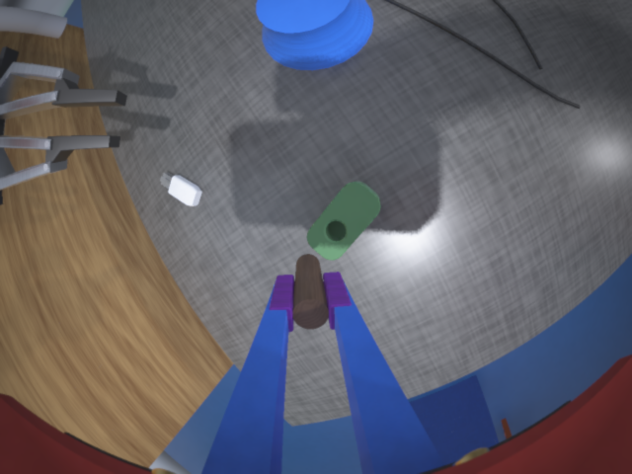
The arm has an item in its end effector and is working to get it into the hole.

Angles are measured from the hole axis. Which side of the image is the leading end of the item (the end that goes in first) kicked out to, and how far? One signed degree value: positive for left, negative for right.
16°
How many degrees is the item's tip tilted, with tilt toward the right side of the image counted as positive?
-16°
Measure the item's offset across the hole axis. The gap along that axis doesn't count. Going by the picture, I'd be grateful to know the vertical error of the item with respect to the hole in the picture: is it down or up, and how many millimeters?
Down, 12.3 mm
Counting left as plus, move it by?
-9.5 mm
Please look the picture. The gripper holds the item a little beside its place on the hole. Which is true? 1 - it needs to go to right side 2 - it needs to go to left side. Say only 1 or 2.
1
